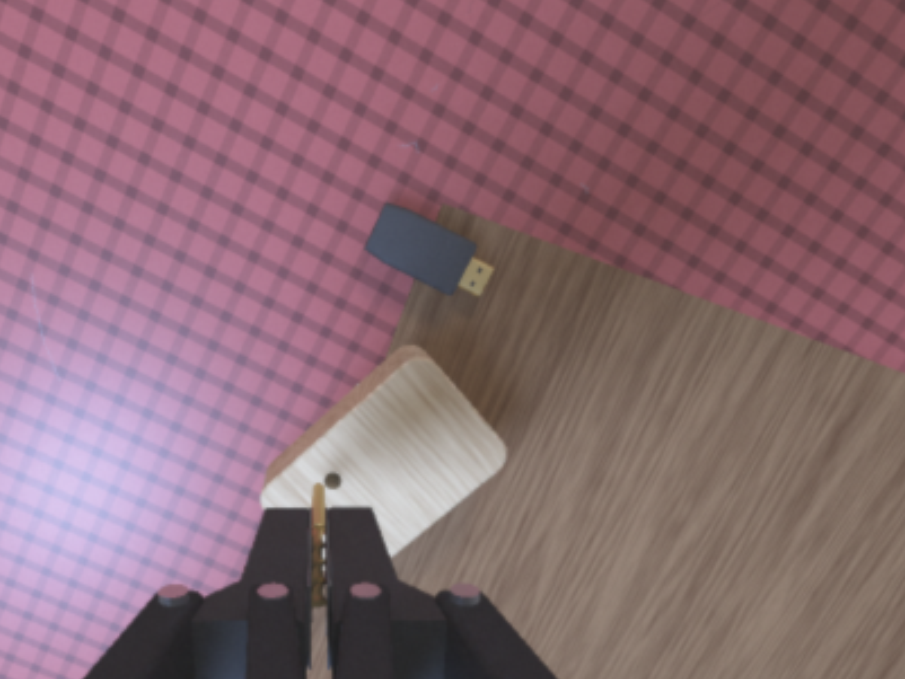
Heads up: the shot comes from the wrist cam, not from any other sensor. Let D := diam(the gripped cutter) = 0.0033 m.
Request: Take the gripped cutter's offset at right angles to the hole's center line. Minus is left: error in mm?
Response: -3.8 mm
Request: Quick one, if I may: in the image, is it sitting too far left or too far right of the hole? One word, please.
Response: left
